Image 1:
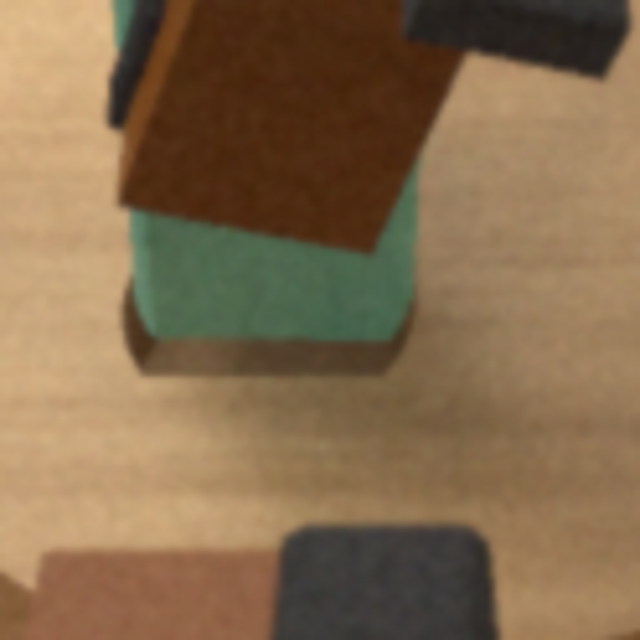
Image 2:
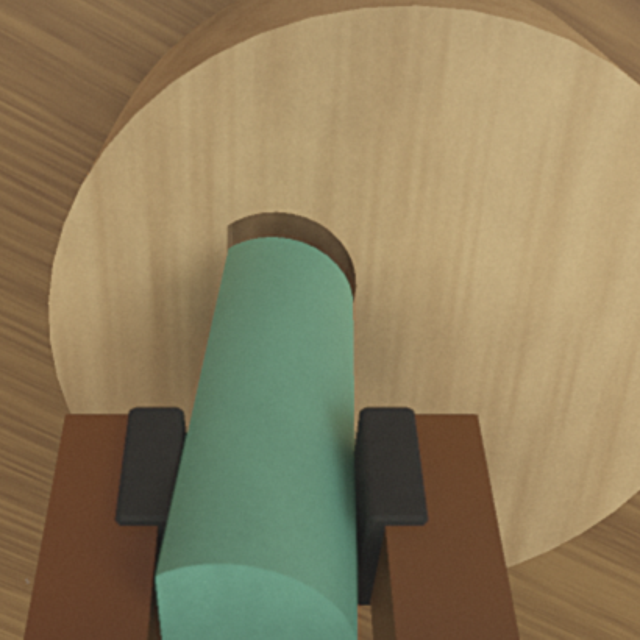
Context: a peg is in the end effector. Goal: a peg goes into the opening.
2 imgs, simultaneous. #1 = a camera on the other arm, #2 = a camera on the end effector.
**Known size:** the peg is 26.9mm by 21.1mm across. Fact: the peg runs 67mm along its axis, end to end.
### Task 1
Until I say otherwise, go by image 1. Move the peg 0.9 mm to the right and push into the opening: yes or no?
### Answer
No. That move goes the wrong way. Tilt the peg's rear end 3° to the left and 3° further from the camera, pivoting on its tip. Move the peg 0.9 mm to the left. Then guide it straight in.
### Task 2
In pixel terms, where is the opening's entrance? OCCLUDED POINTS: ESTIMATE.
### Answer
(269, 304)
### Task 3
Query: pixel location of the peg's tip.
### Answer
(275, 271)
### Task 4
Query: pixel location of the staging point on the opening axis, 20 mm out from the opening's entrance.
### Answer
(254, 176)
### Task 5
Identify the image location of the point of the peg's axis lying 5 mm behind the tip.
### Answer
(274, 242)
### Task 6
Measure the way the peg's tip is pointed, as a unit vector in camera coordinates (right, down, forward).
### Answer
[-0.10, 0.63, 0.77]
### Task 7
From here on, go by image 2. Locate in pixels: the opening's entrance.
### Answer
(275, 285)
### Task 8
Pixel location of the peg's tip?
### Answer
(274, 305)
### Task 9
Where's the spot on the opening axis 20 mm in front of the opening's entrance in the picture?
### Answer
(273, 347)
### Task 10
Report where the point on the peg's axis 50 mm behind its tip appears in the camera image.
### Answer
(247, 529)
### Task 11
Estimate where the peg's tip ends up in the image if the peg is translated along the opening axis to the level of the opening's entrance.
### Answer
(275, 289)
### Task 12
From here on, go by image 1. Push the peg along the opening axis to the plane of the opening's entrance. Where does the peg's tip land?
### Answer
(278, 305)
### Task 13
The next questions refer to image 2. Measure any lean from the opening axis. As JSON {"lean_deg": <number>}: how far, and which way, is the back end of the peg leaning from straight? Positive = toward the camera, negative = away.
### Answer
{"lean_deg": -3}
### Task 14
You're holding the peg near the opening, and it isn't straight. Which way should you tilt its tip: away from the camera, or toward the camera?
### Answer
away
